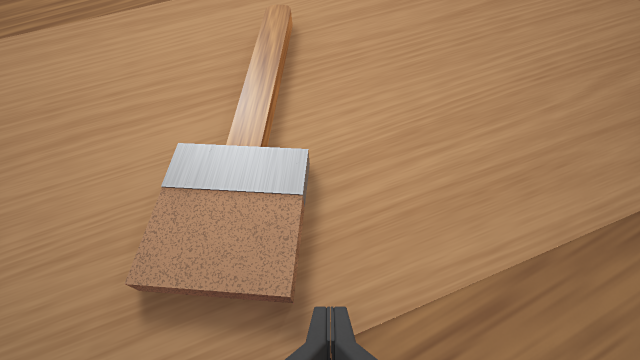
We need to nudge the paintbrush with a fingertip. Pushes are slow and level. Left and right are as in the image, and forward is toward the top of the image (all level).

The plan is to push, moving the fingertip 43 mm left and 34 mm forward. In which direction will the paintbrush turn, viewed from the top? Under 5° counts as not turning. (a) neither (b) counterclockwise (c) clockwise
c

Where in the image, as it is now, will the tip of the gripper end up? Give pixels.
[234, 238]
